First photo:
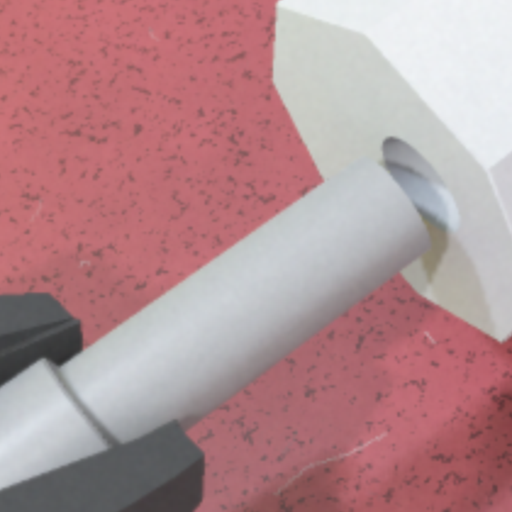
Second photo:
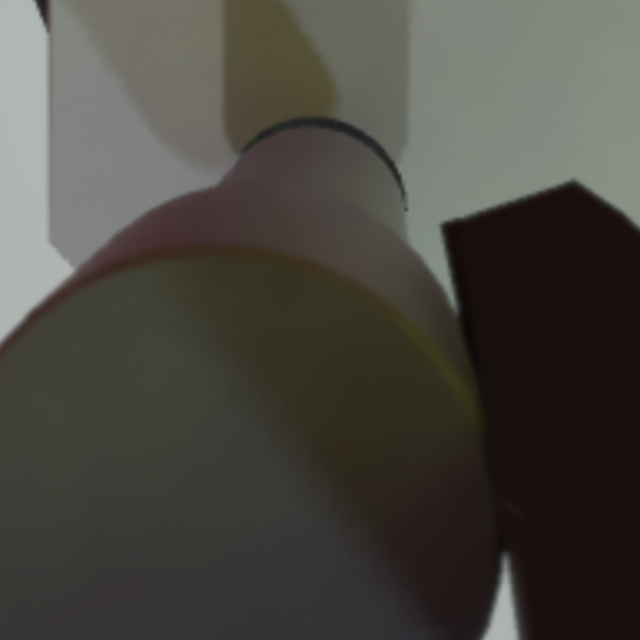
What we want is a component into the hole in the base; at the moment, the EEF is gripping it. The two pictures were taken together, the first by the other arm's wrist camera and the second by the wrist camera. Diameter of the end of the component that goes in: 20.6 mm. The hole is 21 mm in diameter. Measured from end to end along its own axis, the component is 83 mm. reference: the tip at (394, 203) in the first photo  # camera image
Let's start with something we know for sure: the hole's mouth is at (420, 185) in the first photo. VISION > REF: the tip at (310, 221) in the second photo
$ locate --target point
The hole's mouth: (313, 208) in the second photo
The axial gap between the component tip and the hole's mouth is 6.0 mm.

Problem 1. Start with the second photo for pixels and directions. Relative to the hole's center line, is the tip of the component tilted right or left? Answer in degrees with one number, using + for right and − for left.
-2.1
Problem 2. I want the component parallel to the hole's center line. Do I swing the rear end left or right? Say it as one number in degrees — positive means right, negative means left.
-2.1
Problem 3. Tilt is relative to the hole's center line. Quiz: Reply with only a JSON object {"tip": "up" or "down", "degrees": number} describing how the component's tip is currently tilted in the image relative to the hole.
{"tip": "down", "degrees": 4.8}
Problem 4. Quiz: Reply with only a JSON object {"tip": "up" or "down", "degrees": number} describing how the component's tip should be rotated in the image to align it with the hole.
{"tip": "up", "degrees": 4.8}
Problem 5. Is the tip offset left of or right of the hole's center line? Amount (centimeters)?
right, 0.02 cm
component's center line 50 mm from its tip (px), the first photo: (158, 375)
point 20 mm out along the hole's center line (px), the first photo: (334, 250)
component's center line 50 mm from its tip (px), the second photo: (274, 341)
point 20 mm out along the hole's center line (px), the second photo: (295, 256)
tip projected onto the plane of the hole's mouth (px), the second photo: (315, 208)
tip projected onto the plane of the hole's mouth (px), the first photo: (419, 184)
